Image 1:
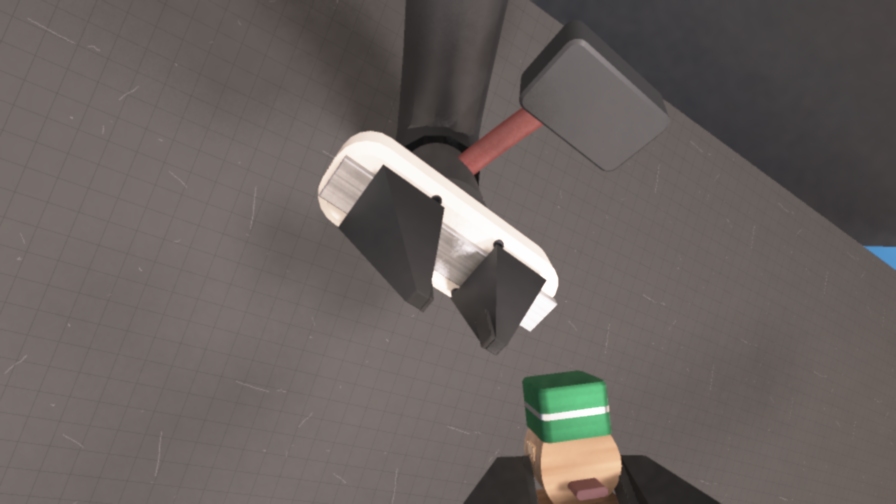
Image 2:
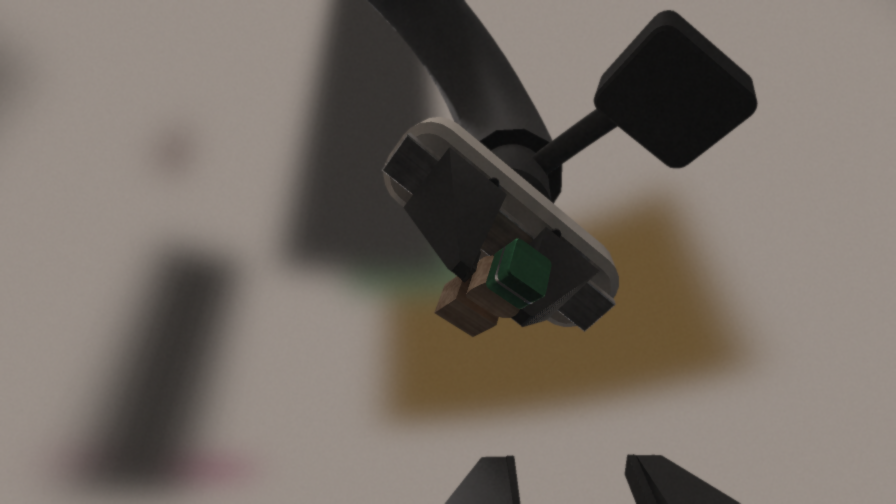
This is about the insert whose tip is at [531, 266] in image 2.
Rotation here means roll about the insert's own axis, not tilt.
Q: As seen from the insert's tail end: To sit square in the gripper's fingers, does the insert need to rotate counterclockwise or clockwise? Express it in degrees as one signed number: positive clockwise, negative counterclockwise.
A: -9

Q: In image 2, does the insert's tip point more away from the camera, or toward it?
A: Toward

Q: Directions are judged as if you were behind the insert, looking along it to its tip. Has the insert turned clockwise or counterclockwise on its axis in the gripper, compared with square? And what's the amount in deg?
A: Clockwise, 9°
